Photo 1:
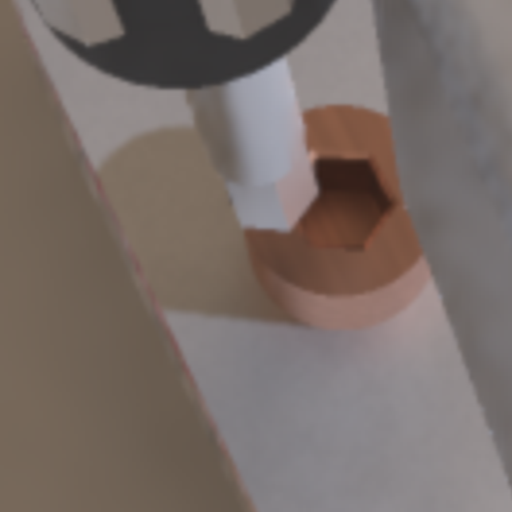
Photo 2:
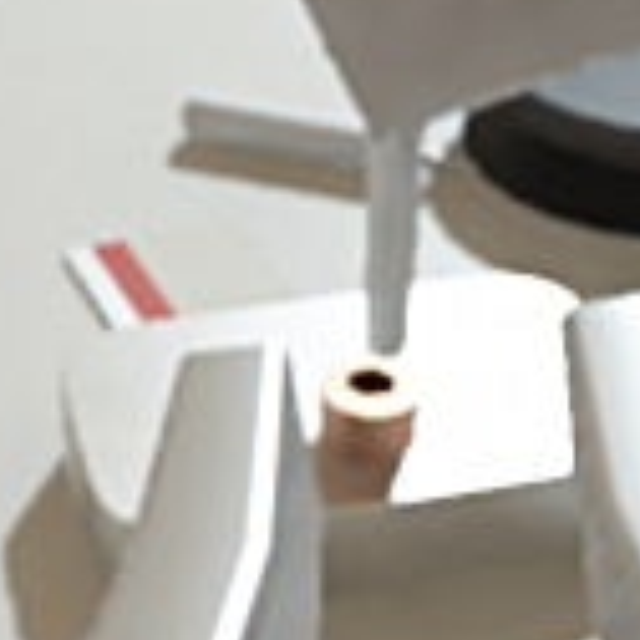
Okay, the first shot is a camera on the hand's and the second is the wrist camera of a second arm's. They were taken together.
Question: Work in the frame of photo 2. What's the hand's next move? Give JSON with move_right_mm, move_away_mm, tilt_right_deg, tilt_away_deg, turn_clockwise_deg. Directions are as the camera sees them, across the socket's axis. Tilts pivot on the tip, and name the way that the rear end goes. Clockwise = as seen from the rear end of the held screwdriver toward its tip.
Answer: {"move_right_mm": -1.6, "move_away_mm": 4.3, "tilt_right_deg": 1, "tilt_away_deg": 3, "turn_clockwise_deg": -3}
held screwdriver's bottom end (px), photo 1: (271, 190)
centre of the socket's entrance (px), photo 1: (339, 199)
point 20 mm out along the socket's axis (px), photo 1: (330, 97)
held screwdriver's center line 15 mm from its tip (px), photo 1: (244, 109)
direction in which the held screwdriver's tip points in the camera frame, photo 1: [0.15, 0.43, 0.89]
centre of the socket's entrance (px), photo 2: (371, 381)
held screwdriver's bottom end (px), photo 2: (386, 348)
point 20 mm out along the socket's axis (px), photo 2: (379, 248)
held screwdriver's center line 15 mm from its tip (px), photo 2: (391, 248)
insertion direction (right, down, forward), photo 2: [-0.07, 0.78, 0.63]
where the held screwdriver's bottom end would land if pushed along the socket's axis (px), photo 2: (382, 403)
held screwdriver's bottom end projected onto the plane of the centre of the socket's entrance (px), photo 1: (277, 229)
